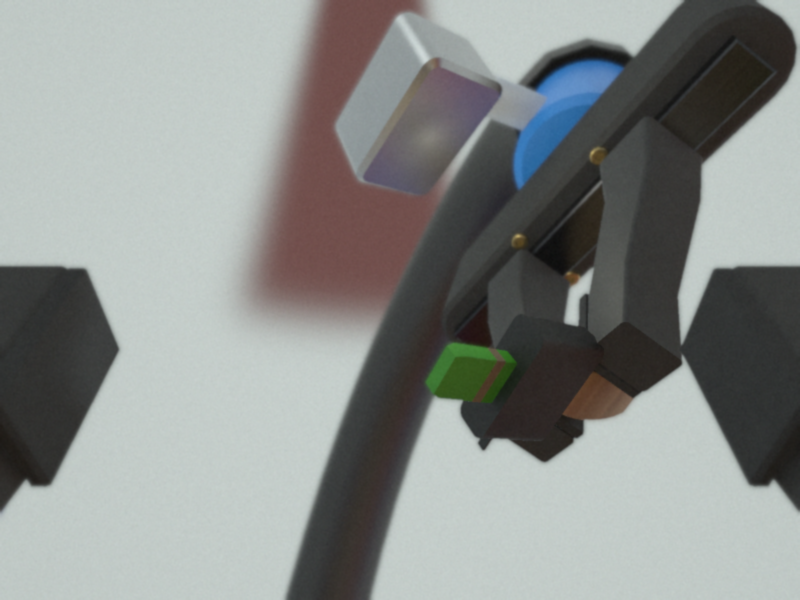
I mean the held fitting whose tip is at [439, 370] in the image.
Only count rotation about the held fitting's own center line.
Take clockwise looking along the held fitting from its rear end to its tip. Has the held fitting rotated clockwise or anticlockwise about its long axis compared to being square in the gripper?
Clockwise
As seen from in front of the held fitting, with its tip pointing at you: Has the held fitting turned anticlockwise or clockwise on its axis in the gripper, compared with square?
Anticlockwise
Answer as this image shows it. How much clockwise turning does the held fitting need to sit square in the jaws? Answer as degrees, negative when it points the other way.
16
